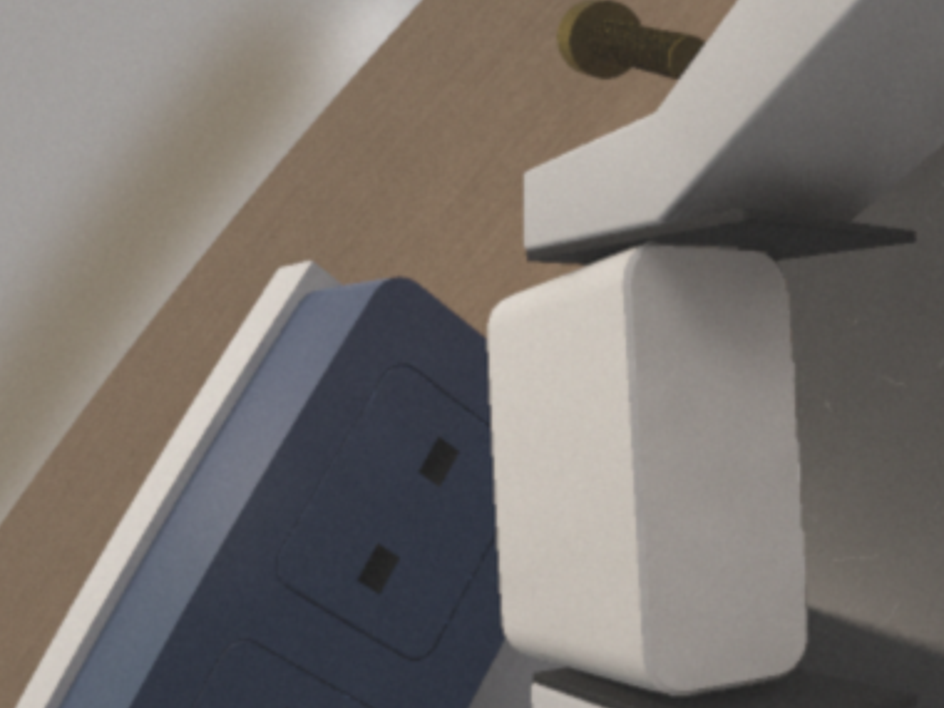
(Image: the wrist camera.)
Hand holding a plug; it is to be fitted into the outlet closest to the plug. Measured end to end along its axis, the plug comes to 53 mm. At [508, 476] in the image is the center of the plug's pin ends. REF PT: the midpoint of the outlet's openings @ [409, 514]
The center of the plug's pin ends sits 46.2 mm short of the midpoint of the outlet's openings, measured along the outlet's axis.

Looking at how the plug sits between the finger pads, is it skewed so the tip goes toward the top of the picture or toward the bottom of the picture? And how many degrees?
Down, 4 deg
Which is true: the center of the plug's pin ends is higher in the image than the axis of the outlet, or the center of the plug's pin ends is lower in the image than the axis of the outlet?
Higher
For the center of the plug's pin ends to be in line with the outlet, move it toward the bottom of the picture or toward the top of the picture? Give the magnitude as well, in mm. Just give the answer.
Down, 8.7 mm
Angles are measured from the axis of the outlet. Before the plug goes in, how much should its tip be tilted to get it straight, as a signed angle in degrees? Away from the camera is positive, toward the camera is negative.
-10°
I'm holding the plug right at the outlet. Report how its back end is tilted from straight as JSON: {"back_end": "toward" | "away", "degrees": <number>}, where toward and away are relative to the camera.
{"back_end": "toward", "degrees": 10}
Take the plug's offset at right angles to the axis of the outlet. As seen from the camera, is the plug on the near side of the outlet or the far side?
near
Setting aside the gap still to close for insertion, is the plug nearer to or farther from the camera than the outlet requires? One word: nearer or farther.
nearer
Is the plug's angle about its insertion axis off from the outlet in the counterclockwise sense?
Yes.
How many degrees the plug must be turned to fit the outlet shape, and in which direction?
34° clockwise
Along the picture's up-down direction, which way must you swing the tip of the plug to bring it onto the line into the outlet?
Upward
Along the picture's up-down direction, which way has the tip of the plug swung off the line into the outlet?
Downward
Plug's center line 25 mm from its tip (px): [591, 472]
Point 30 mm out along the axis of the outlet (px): [498, 535]
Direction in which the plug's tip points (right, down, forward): [-0.46, 0.09, 0.88]
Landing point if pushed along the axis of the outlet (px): [366, 456]
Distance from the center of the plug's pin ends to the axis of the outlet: 13.5 mm
